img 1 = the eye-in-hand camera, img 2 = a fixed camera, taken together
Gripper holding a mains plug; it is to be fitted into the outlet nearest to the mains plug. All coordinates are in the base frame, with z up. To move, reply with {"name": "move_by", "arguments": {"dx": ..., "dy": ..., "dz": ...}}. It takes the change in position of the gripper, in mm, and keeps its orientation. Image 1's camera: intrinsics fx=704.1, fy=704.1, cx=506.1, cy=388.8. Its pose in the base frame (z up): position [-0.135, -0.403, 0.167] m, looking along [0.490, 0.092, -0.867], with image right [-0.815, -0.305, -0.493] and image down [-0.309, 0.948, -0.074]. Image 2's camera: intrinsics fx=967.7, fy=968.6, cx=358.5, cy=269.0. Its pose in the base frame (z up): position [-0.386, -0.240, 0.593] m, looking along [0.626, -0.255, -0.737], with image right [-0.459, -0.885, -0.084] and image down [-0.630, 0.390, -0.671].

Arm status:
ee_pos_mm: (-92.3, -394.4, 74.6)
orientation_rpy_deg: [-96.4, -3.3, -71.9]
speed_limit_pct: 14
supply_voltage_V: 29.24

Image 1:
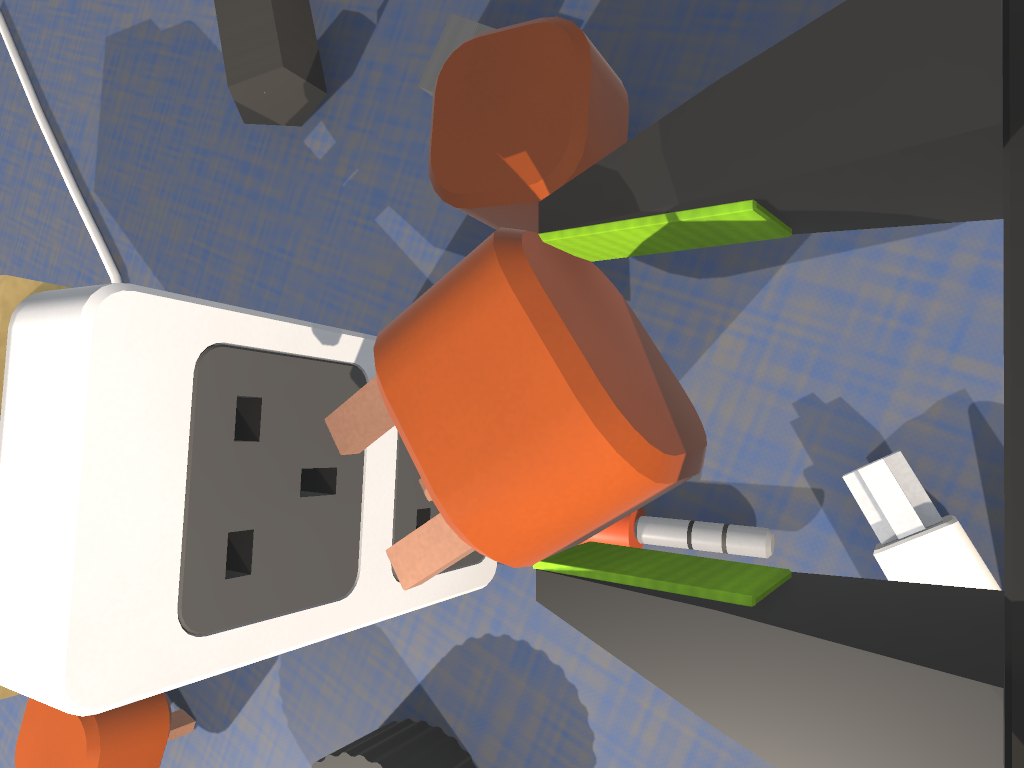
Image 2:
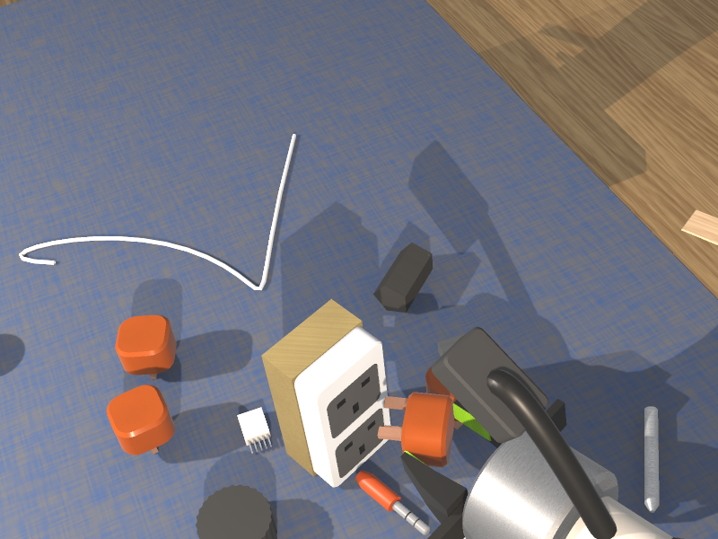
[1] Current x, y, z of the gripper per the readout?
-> (-92.3, -394.4, 74.6)

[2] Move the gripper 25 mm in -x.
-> {"name": "move_by", "arguments": {"dx": -25.0, "dy": 0.0, "dz": 0.0}}

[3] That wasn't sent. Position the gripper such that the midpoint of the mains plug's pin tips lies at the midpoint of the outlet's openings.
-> {"name": "move_by", "arguments": {"dx": 24.0, "dy": 7.7, "dz": 1.7}}

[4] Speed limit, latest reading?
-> 14%
